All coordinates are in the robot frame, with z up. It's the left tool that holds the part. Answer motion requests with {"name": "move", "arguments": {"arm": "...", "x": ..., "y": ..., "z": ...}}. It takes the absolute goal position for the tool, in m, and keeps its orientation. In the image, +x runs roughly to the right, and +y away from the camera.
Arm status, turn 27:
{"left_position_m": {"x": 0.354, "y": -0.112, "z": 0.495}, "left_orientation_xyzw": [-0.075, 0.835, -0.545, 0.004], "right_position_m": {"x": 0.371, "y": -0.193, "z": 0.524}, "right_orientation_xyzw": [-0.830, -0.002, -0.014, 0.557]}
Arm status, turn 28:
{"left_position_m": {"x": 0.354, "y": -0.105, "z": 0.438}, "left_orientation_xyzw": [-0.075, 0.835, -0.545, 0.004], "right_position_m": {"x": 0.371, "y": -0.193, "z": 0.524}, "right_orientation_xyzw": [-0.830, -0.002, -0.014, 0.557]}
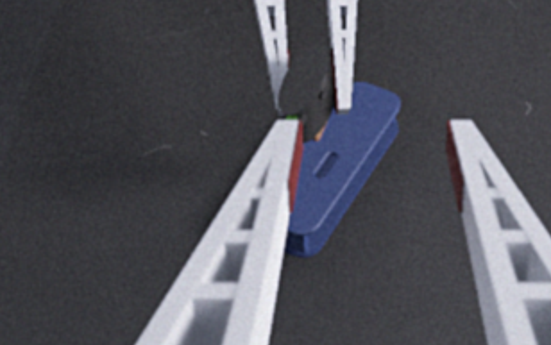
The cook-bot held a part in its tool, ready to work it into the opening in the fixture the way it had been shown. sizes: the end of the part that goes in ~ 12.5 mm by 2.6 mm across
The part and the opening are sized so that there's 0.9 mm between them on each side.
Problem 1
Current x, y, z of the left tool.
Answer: {"x": 0.354, "y": -0.105, "z": 0.438}
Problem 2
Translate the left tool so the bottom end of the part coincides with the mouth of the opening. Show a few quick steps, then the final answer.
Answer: Now at {"x": 0.354, "y": -0.105, "z": 0.438}
Move by {"x": 0.002, "y": -0.002, "z": -0.019}
x: 0.354 + 0.002 = 0.356
y: -0.105 - 0.002 = -0.107
z: 0.438 - 0.019 = 0.419
Final answer: {"name": "move", "arguments": {"arm": "left", "x": 0.356, "y": -0.107, "z": 0.419}}
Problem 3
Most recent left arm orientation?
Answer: [-0.075, 0.835, -0.545, 0.004]
